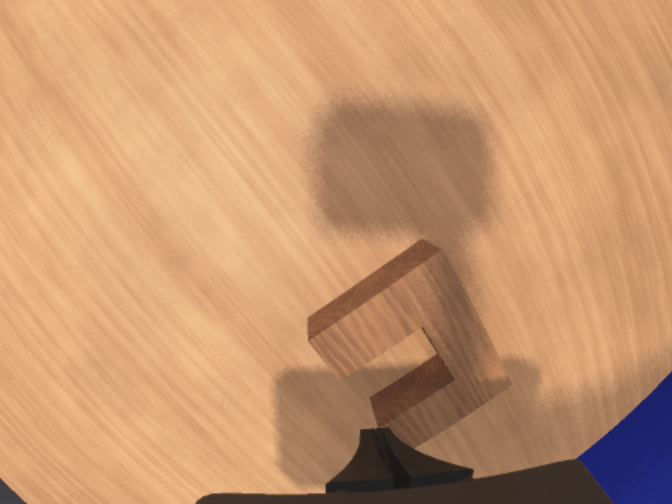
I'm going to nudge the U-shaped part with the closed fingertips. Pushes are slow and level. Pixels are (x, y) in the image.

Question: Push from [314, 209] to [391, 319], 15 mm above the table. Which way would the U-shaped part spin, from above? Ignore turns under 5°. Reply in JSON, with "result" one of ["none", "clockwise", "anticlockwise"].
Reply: {"result": "none"}
